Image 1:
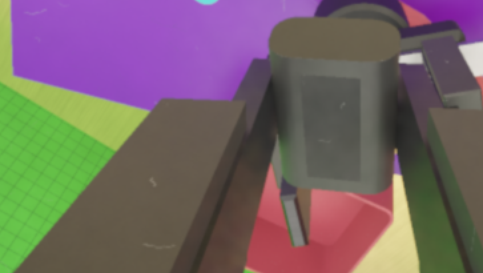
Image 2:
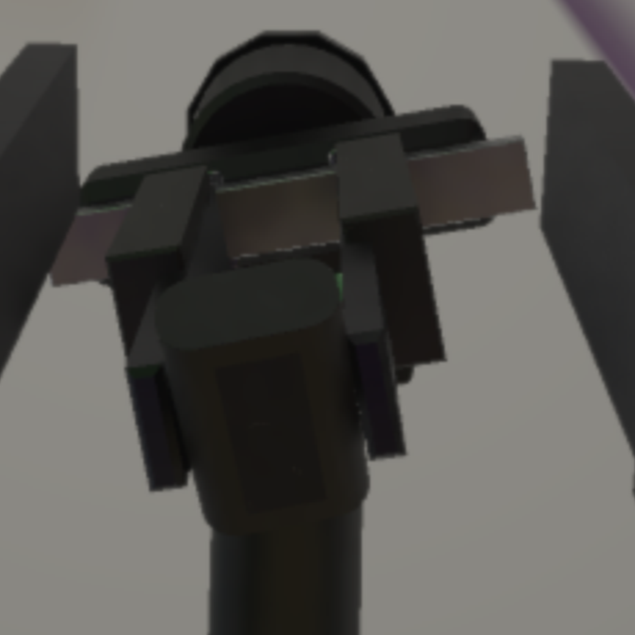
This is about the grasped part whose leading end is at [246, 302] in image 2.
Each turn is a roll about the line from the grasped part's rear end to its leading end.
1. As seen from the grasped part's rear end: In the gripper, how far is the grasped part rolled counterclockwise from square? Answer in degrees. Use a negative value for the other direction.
-6
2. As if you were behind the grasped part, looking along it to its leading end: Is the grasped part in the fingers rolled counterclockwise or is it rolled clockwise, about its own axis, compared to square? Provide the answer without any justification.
Clockwise
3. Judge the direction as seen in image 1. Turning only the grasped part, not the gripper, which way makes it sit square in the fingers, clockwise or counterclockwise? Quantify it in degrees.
6° counterclockwise
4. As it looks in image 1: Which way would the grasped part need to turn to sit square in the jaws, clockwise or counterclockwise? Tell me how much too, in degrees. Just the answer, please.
6° counterclockwise
